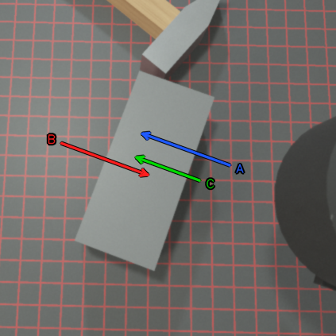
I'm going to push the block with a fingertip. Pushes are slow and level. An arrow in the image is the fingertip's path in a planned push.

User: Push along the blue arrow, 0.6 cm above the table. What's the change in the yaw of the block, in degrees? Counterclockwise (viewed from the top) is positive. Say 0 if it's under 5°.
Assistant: 29

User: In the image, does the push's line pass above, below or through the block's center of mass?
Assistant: Above it

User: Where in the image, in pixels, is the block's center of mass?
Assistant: (144, 170)

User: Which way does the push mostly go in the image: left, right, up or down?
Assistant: left
